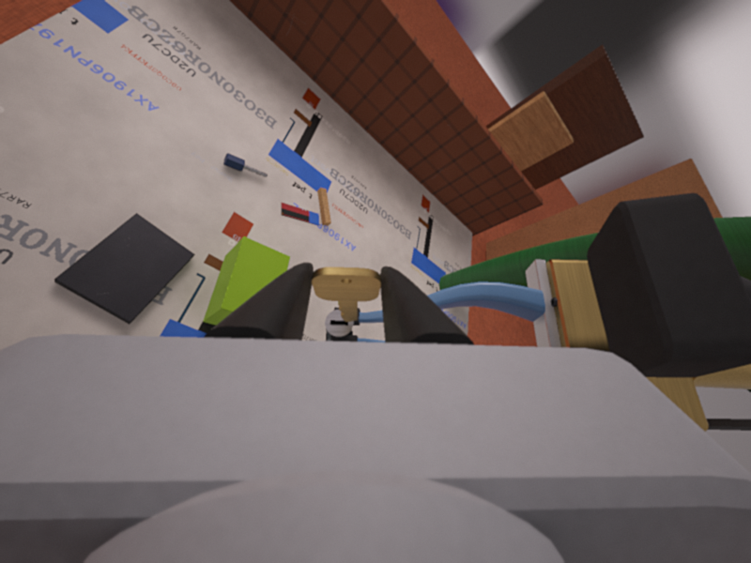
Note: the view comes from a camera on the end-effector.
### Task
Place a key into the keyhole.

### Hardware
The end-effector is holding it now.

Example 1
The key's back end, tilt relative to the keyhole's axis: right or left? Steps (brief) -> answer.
Tip at [348, 319]
50 mm back along its center line: [346, 277]
If it were straight, that would be at [351, 277]
The difference has a component of 5.3 px left
At about 2.72 px/mm, that's 5.3 / 2.72 = 1.9 mm
Its back end leans asin(1.9 / 50) = 2° that way, so its tip points right
Final answer: left
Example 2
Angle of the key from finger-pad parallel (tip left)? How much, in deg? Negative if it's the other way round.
-2
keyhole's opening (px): [339, 322]
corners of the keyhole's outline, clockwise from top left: [330, 320], [348, 320], [348, 325], [330, 324]
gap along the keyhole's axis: 4.9 mm
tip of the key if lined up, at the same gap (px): [339, 319]
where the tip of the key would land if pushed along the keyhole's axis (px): [348, 322]
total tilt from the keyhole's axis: 2°
